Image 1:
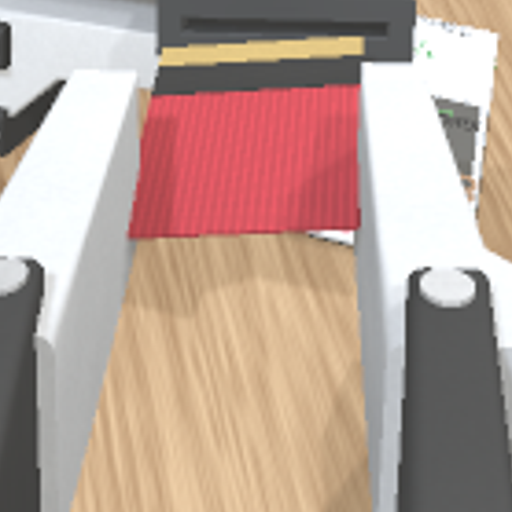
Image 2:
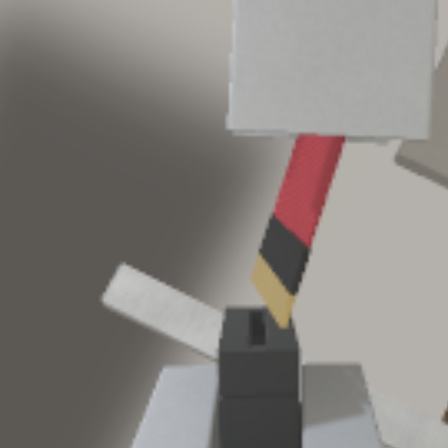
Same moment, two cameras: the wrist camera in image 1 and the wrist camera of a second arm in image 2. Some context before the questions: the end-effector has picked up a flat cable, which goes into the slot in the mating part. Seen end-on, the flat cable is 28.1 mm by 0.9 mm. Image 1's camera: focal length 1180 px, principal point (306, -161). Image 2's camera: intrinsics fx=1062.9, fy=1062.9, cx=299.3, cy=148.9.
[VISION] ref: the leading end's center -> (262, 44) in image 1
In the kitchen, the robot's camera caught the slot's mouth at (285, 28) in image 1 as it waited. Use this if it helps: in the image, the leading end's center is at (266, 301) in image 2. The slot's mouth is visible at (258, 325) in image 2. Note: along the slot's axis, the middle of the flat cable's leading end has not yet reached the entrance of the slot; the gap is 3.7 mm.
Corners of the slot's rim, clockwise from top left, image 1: (182, 18), (388, 24), (387, 37), (182, 32)
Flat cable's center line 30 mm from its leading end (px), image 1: (240, 205)
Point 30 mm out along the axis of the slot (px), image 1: (281, 111)
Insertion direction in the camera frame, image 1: [0.00, -0.16, 0.99]
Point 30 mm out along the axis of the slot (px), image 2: (252, 102)
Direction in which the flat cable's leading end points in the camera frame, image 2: [-0.31, 0.95, 0.03]
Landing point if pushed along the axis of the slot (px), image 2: (267, 329)
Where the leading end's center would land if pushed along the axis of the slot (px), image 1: (263, 35)
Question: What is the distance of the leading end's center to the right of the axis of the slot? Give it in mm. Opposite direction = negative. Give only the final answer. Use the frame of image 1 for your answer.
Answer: -3.1
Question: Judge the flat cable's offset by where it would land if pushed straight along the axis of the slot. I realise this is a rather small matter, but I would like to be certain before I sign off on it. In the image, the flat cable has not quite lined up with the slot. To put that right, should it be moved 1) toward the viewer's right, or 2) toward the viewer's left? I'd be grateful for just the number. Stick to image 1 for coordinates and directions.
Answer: 1
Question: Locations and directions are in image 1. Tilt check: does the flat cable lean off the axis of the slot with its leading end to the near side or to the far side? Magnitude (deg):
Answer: Near side, 19 degrees
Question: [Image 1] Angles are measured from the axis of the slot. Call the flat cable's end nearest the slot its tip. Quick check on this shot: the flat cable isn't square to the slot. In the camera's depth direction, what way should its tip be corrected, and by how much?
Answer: Away from the camera, 19°
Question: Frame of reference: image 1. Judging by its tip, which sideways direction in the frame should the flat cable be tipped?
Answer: Left
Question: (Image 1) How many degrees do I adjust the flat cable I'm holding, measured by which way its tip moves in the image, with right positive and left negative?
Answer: -2°
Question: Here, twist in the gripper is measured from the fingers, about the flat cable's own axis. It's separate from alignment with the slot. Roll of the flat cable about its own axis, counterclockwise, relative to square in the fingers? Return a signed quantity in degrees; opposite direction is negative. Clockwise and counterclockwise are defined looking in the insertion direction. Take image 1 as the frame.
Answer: 8
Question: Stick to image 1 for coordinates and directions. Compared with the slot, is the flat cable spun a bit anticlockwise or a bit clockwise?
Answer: anticlockwise
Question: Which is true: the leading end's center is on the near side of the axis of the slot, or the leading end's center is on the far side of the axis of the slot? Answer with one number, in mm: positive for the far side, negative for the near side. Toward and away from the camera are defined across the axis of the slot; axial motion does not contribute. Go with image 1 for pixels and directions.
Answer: 1.3
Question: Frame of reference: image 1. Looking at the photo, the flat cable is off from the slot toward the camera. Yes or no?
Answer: No
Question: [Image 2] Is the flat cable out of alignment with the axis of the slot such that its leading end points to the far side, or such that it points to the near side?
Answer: Far side
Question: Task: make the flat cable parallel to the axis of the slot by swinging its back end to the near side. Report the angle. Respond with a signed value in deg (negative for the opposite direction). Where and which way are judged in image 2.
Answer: -3
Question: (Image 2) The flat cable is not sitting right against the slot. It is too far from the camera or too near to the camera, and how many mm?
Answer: Too near to the camera, by 3.1 mm.
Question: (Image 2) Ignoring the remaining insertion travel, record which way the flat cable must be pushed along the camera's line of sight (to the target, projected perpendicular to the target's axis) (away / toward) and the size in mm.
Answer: Away, 3.1 mm
